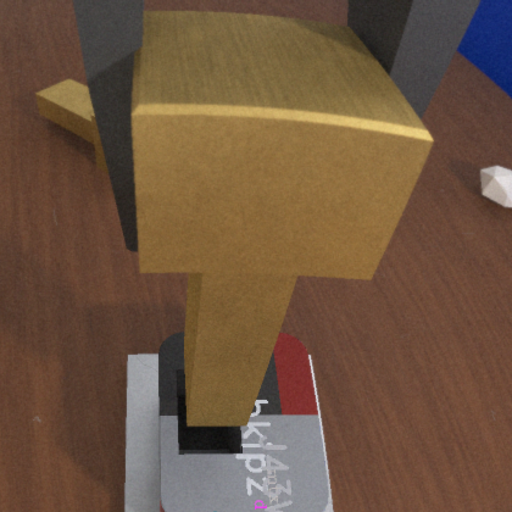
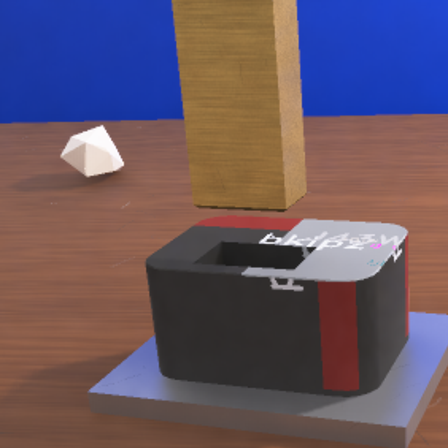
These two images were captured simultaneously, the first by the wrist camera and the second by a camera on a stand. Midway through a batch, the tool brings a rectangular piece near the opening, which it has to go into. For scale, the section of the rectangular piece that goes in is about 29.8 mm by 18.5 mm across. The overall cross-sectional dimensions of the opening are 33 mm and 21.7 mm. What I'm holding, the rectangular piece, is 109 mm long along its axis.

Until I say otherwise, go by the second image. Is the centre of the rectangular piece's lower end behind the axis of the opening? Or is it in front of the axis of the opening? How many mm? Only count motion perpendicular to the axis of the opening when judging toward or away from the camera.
behind, 0.6 mm

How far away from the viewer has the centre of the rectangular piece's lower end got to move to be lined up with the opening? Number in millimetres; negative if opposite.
-0.6
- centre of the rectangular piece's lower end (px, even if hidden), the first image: [213, 385]
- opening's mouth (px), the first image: [208, 410]
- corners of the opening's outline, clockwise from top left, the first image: [176, 369], [235, 369], [242, 453], [178, 454]
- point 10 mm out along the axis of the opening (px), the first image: [210, 396]
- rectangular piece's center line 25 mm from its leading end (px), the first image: [222, 341]
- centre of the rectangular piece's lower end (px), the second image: [251, 202]
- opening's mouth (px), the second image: [255, 255]
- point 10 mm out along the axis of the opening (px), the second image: [253, 224]
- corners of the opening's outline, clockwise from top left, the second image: [192, 263], [221, 241], [317, 247], [294, 270]
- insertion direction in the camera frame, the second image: [0.05, 0.90, 0.44]
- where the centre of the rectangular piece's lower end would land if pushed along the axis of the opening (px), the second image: [255, 254]
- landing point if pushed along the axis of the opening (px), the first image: [209, 409]
